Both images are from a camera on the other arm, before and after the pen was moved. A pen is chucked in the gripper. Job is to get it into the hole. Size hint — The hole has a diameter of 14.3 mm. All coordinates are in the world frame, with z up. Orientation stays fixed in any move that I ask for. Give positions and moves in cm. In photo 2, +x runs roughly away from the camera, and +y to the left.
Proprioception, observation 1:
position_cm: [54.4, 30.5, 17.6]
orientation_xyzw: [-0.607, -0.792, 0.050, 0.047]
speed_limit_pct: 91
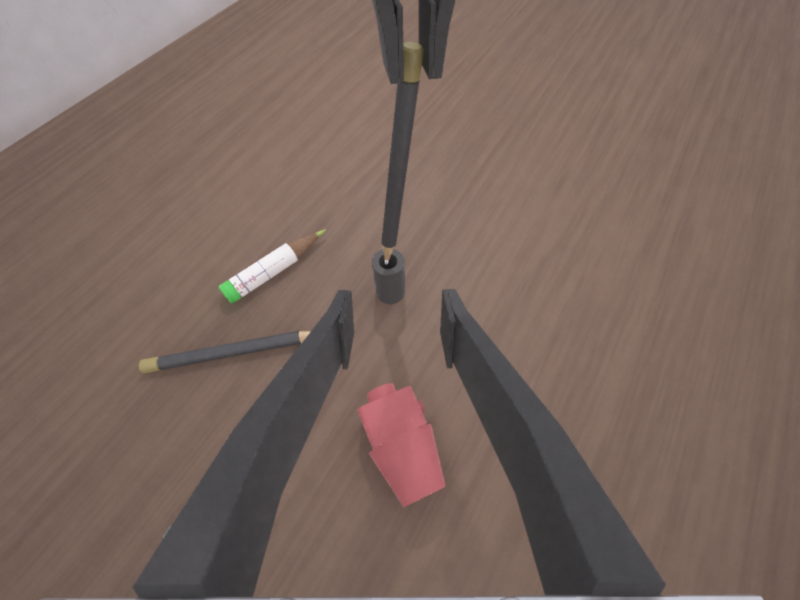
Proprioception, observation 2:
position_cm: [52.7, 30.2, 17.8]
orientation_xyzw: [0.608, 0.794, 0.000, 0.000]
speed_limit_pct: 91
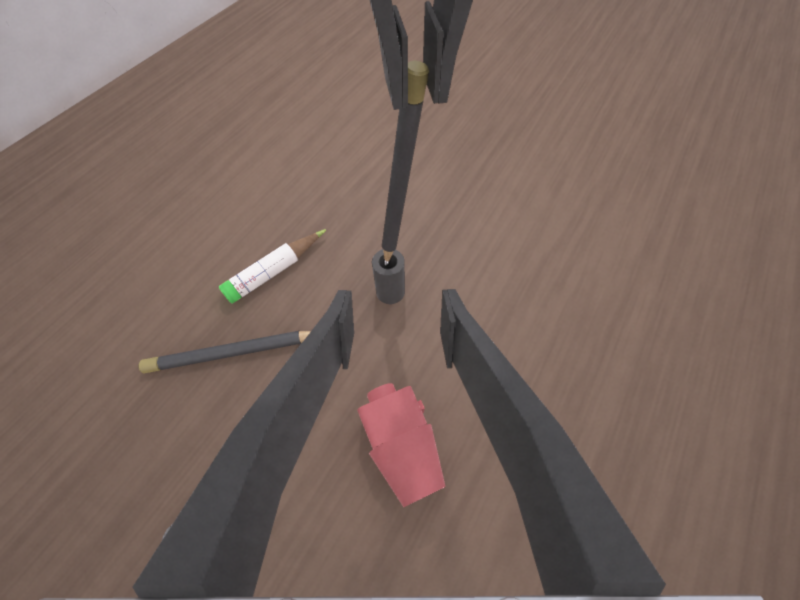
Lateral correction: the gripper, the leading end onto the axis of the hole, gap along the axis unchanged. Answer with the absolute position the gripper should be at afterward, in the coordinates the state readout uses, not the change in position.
[53.0, 30.1, 17.8]
